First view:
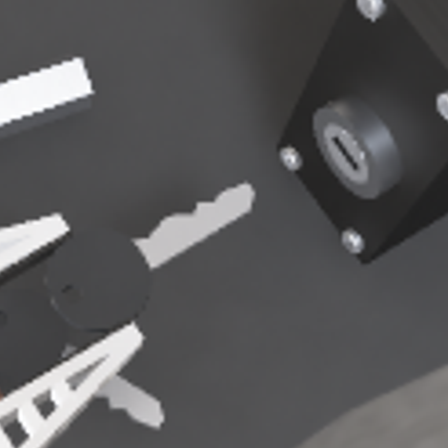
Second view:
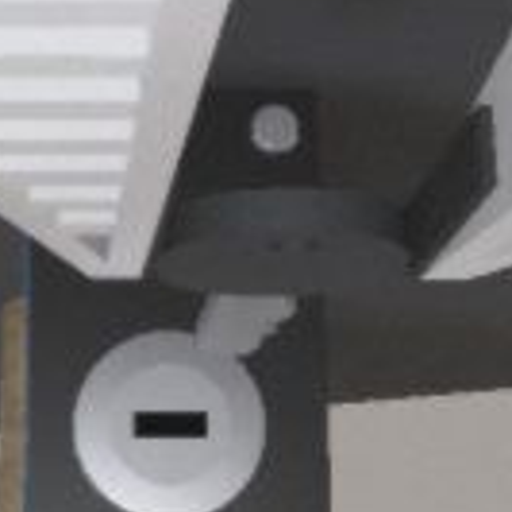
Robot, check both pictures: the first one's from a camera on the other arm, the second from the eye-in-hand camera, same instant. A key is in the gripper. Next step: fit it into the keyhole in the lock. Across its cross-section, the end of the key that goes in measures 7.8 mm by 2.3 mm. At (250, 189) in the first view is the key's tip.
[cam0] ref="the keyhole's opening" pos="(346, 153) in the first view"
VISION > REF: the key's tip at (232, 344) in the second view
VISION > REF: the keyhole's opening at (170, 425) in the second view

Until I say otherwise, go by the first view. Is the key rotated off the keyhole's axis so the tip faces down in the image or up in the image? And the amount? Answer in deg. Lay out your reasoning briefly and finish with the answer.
Tip at (250, 189)
30 mm back along its center line: (128, 262)
If it were straight, that would be at (128, 262)
The difference has a component of 0.0 px down in the image
At about 4.94 px/mm, that's 0.0 / 4.94 = 0.0 mm
Its rear end leans asin(0.0 / 30) = 0° that way
Final answer: 0 deg

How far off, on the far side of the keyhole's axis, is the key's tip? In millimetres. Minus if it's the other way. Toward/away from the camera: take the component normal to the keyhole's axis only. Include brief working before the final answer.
Tip at (250, 189), keyhole at (346, 153)
Gap along the axis ≈ 19.2 mm
Pushed straight in, it lands at (325, 143)
Its miss has a component of 11.8 px farther from the camera
Scale that way ≈ 1.95 px/mm
Offset = 11.8 / 1.95 = 6.1 mm
Final answer: +6.1

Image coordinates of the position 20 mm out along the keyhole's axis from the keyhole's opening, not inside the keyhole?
(265, 202)

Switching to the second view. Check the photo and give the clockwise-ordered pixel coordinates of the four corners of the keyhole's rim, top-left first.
(132, 411), (207, 411), (208, 438), (132, 438)

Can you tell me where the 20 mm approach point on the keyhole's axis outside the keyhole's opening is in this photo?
(184, 391)

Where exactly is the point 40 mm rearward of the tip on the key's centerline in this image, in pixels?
(286, 236)

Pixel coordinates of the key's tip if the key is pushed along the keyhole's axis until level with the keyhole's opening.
(214, 380)

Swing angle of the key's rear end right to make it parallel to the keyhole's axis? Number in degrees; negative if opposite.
0
